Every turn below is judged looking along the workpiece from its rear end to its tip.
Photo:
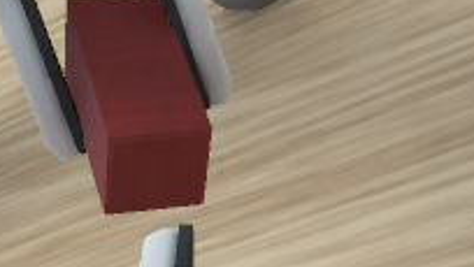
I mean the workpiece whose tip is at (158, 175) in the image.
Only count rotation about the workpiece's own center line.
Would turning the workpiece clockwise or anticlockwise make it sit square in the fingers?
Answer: clockwise
